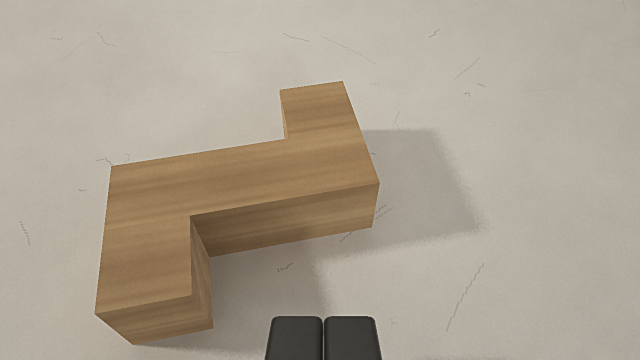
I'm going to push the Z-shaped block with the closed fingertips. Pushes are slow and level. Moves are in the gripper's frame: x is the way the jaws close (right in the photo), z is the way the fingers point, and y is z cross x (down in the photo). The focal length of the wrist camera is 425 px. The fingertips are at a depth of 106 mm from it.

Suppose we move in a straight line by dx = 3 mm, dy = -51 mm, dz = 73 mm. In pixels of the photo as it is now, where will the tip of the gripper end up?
(330, 103)

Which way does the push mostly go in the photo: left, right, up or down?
up

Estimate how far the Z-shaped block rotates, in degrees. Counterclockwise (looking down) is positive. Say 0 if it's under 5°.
46

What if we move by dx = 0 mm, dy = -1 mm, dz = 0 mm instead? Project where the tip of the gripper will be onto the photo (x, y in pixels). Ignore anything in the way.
(323, 344)

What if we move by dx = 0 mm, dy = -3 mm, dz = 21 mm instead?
(324, 291)
